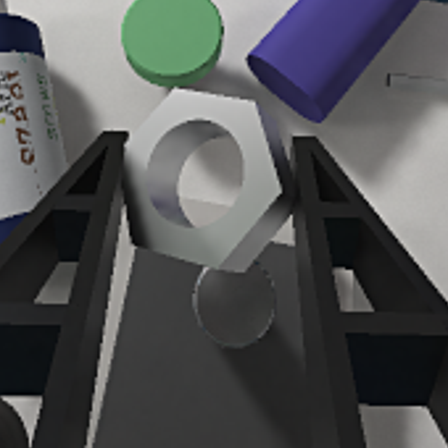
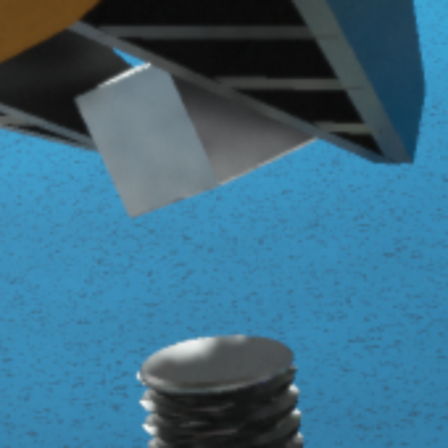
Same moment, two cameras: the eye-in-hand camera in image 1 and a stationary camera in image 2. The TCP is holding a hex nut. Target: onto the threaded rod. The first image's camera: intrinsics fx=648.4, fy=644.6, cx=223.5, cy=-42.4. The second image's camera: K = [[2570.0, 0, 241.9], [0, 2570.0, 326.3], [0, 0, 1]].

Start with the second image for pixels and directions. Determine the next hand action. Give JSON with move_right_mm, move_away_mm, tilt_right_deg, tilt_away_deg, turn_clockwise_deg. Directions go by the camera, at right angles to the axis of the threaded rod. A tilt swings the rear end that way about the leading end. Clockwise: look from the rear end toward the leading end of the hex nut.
{"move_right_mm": -6.5, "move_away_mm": -16.7, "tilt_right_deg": 18, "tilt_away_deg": -10, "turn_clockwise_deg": 0}
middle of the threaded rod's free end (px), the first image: (235,299)
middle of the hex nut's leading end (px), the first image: (221,184)
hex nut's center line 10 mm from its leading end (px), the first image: (202,175)
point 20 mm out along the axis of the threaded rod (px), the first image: (240,295)
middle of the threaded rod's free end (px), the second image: (215,358)
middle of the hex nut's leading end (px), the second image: (257,158)
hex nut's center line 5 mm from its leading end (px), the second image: (237,114)
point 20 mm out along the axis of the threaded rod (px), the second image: (192,163)
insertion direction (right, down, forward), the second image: [0.11, 0.95, 0.29]
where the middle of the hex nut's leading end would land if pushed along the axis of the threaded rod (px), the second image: (273,303)
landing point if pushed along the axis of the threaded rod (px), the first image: (220,199)
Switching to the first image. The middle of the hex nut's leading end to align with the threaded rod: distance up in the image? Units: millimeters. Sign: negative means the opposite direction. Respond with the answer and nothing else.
-17.7
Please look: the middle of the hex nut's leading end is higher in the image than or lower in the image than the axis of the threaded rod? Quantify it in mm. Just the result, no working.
higher, 17.7 mm
